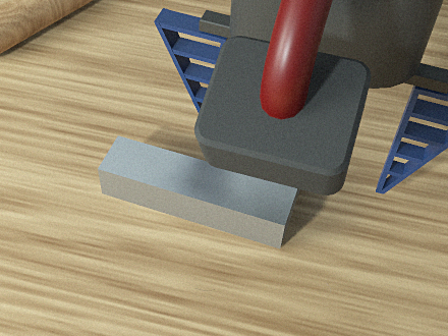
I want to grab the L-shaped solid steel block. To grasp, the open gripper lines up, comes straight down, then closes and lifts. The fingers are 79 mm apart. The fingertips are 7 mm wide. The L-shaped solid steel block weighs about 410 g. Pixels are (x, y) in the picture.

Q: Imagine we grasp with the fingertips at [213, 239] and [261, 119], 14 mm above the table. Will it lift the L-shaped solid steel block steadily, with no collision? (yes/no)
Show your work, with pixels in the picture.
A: Way in: clear.
The fingers overlap it by 5 mm from their tips.
Width at the pads: 23 mm
Once gripped, the pads press on it about 5° from head-on.
Weight: about 410 g
Center of mass: [213, 187], 11 mm horizontally from the middle of where it's gripped
The pads can hold that.
Answer: yes
